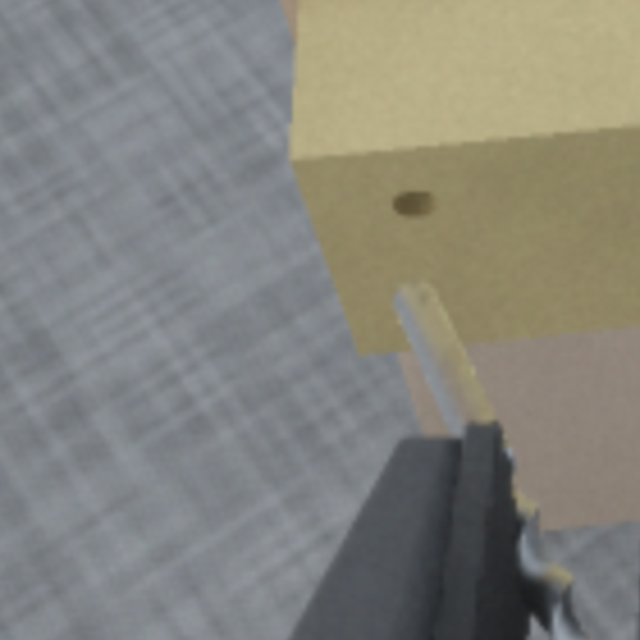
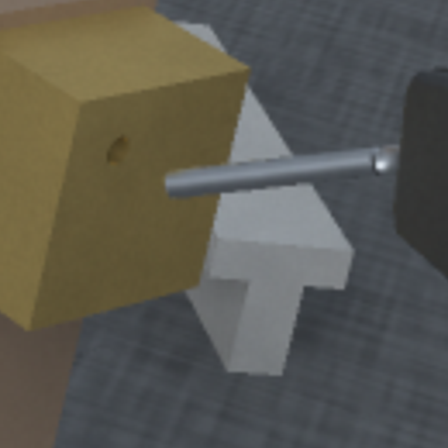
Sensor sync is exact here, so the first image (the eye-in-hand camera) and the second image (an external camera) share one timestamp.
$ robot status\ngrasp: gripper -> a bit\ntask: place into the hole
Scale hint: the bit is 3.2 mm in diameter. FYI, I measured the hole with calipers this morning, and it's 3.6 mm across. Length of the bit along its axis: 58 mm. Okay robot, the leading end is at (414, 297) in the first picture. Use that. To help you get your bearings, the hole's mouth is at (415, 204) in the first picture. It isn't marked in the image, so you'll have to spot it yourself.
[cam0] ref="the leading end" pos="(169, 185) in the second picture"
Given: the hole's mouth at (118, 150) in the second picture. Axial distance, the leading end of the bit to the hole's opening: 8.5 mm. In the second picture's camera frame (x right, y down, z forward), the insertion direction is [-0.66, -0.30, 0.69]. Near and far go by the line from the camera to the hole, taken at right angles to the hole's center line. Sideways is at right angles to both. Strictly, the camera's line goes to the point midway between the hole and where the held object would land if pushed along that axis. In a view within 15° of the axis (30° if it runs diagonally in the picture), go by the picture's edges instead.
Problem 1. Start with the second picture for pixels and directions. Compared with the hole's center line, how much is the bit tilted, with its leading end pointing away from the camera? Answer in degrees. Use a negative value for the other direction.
0
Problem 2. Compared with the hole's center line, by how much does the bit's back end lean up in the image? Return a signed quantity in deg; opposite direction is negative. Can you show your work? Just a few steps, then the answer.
Leading end at (169, 185)
20 mm back along its center line: (329, 166)
If it were straight, that would be at (298, 268)
The difference has a component of 102.6 px up in the image
At about 9.25 px/mm, that's 102.6 / 9.25 = 11.1 mm
Its back end leans asin(11.1 / 20) = 34° that way, so its leading end points down in the image
Answer: +34
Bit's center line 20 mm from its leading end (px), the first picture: (472, 424)
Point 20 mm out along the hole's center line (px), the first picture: (412, 433)
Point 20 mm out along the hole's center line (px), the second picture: (243, 231)
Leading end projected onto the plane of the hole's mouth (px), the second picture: (117, 151)
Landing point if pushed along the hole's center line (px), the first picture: (415, 205)
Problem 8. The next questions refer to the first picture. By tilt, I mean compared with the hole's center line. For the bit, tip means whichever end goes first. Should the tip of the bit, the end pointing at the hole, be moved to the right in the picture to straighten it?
Yes
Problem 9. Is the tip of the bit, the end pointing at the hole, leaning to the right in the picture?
No
